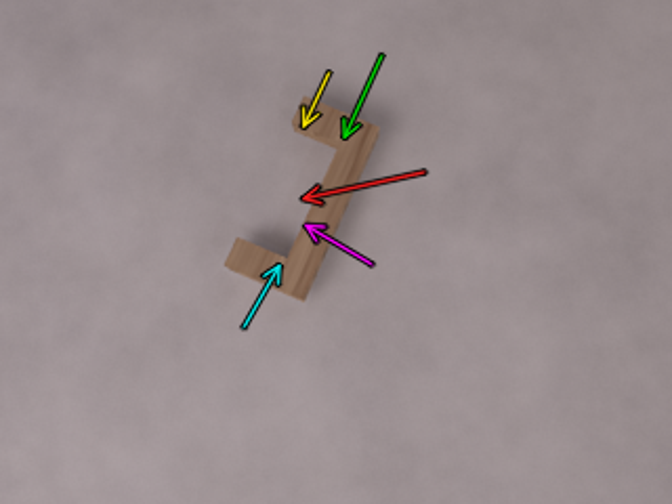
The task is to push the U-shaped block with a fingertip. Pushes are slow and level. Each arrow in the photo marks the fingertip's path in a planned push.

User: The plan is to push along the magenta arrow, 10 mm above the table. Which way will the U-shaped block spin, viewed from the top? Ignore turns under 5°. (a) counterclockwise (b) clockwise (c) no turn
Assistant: b

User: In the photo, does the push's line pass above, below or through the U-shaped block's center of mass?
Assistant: Below it

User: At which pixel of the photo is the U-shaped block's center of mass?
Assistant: (314, 202)
